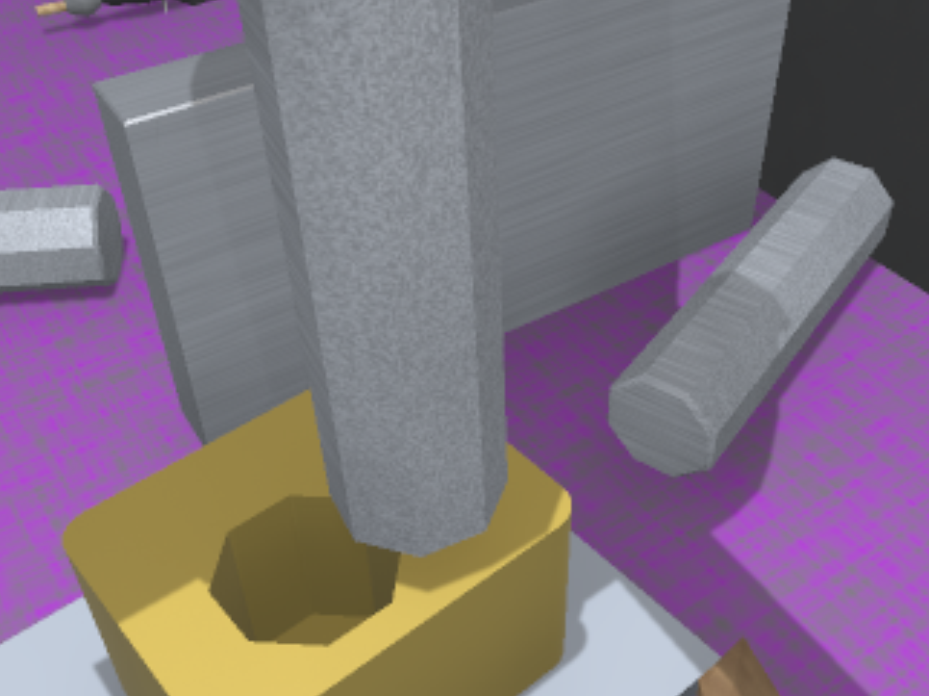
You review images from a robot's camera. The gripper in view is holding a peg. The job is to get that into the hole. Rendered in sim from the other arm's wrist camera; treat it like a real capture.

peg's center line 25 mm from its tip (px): (407, 380)
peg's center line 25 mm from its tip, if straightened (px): (410, 382)
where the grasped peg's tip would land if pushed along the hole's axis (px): (421, 523)
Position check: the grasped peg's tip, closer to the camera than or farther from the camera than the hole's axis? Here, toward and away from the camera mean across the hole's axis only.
farther
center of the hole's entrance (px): (307, 565)
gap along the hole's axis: 8.0 mm
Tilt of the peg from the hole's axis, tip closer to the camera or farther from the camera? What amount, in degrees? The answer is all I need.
1 deg closer
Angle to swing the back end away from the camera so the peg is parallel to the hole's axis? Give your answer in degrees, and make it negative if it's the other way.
-1
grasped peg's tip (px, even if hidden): (419, 492)
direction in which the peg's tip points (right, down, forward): [0.04, 0.76, 0.65]
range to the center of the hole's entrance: 18.9 cm
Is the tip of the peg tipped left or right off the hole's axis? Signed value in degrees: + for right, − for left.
+1
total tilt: 1 deg
